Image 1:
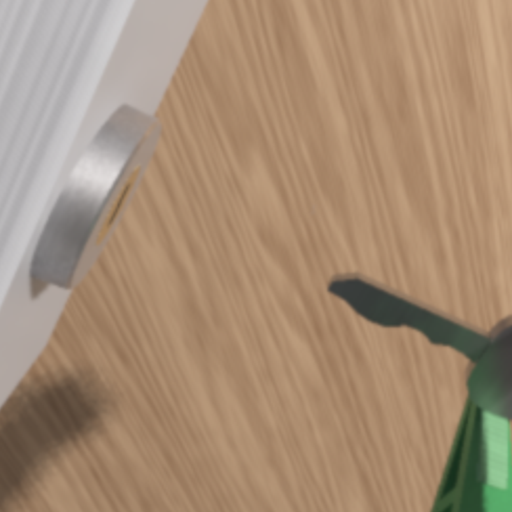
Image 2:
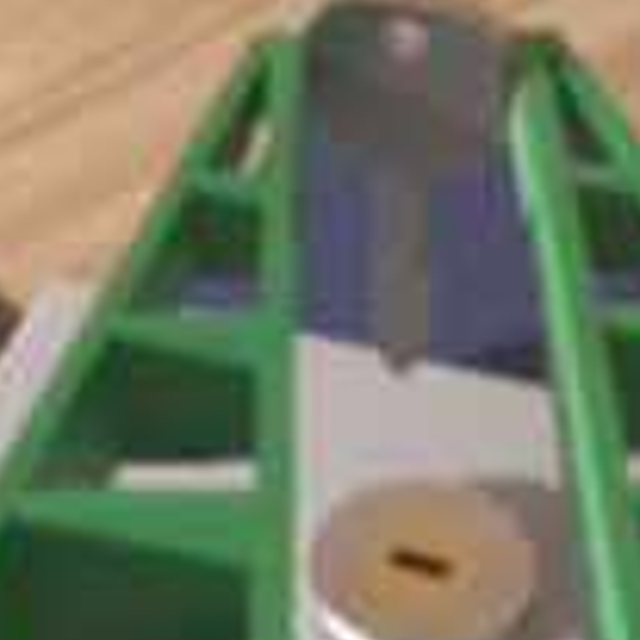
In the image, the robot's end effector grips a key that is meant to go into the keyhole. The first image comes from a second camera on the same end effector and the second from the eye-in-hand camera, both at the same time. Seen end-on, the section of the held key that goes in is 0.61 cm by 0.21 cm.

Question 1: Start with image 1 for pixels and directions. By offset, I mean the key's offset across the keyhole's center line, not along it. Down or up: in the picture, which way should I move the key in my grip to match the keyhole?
down
